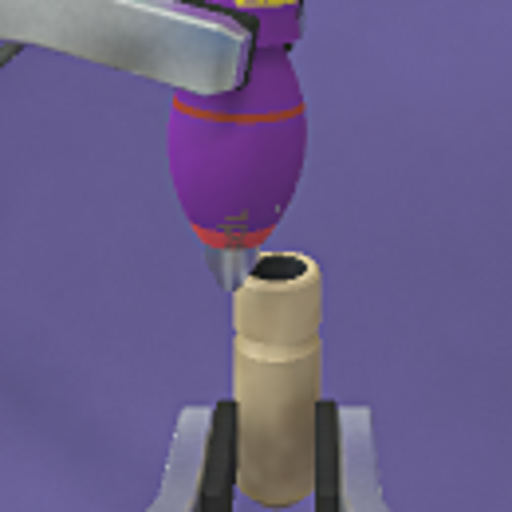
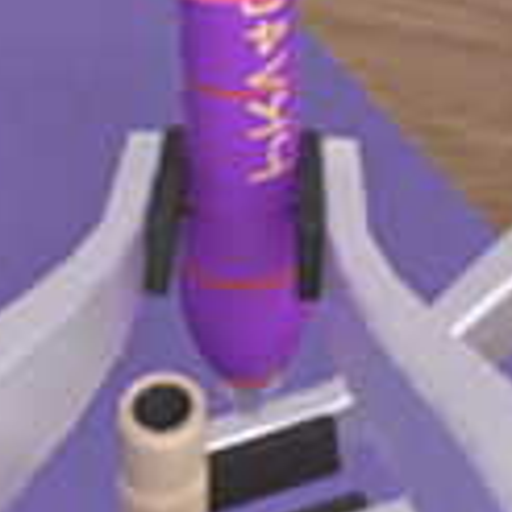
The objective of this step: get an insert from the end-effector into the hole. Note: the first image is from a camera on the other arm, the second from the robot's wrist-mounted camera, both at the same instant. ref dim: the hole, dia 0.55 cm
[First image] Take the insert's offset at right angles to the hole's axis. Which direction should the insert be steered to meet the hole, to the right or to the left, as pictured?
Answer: It should be steered to the right.
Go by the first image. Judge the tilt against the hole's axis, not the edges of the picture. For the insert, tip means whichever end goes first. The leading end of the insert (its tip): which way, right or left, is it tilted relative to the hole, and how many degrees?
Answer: Left, 3.0°
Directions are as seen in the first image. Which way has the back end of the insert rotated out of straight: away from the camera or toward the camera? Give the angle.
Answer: Away from the camera, 1.9°
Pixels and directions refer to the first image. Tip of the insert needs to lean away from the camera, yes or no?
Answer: Yes
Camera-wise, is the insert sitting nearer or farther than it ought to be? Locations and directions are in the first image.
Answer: nearer
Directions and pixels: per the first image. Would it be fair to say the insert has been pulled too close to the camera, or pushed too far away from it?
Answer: pulled
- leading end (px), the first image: [230, 286]
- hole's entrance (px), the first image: [277, 267]
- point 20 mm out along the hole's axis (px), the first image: [276, 71]
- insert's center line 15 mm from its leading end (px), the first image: [237, 128]
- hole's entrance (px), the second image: [162, 406]
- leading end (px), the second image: [250, 408]
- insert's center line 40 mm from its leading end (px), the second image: [236, 16]
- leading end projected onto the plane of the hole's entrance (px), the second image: [250, 424]
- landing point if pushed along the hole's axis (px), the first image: [230, 304]
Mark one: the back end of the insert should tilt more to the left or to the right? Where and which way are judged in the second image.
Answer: right
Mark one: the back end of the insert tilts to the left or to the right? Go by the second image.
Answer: left
